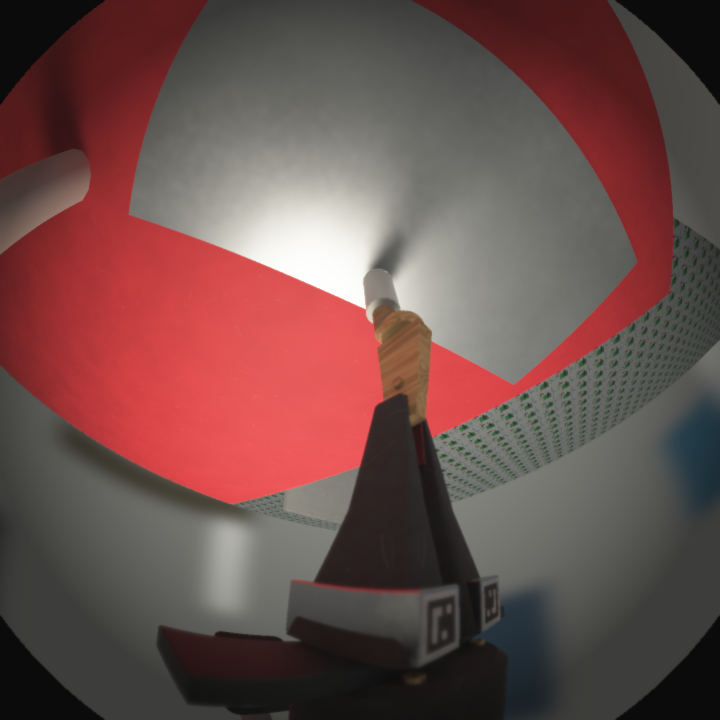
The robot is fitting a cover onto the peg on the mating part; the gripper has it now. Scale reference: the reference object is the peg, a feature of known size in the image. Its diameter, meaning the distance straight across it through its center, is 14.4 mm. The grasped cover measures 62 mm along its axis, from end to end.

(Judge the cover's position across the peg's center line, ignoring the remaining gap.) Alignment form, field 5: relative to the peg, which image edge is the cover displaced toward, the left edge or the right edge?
Right edge
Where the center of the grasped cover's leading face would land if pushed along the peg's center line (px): (402, 326)
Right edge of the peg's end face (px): (397, 334)
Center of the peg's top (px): (388, 336)
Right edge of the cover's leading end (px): (424, 325)
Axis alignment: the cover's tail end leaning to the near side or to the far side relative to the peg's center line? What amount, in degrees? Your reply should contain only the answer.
6° to the near side
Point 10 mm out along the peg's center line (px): (390, 348)
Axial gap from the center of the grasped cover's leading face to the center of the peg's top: 1.9 mm
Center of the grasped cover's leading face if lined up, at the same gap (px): (388, 338)
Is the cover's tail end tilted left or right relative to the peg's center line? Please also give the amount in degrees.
7° left
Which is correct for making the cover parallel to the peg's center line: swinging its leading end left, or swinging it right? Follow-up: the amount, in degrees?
7° left
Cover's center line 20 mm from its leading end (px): (404, 352)
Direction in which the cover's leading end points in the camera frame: [0.10, -0.65, 0.75]
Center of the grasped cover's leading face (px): (403, 328)
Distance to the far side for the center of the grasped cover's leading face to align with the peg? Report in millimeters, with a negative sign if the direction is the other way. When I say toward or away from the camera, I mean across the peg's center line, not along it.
4.8
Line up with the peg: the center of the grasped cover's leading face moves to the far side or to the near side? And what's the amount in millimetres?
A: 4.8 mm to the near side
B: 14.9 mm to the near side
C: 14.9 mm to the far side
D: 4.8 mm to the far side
D
